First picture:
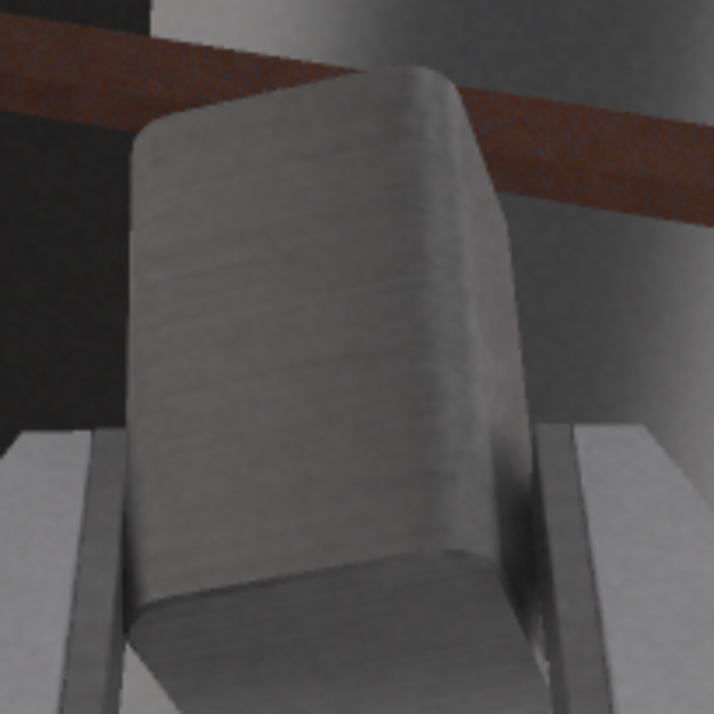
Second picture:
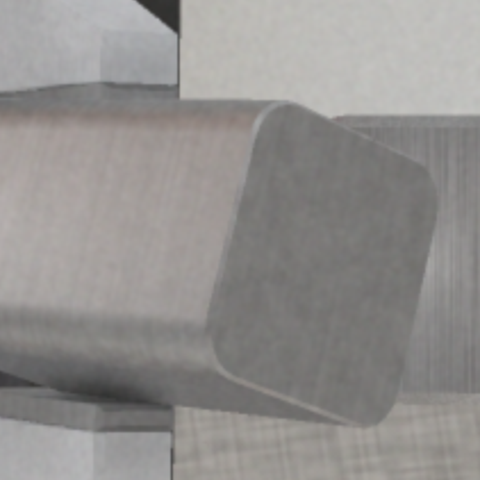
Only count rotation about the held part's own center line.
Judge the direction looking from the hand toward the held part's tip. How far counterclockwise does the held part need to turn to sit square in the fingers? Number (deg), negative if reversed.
-16
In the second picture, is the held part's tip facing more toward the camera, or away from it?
Toward
